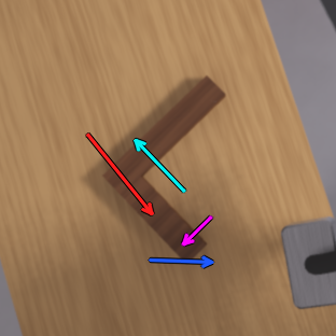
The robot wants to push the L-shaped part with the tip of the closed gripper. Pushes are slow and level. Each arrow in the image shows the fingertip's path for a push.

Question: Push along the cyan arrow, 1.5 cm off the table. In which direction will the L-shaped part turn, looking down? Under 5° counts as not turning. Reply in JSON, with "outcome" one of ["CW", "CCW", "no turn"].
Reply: {"outcome": "no turn"}
